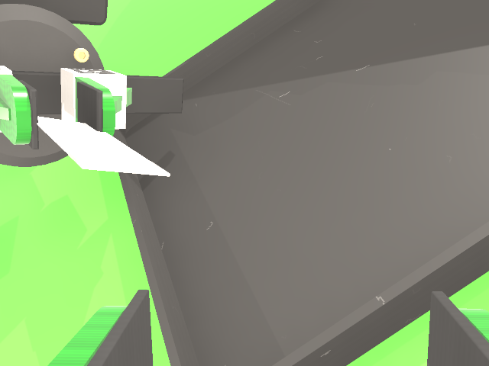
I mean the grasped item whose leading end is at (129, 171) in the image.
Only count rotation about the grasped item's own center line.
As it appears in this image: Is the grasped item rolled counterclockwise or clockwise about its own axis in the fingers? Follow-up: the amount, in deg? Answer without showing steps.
clockwise, 9.8°
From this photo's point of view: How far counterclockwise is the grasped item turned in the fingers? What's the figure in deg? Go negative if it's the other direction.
-9.8
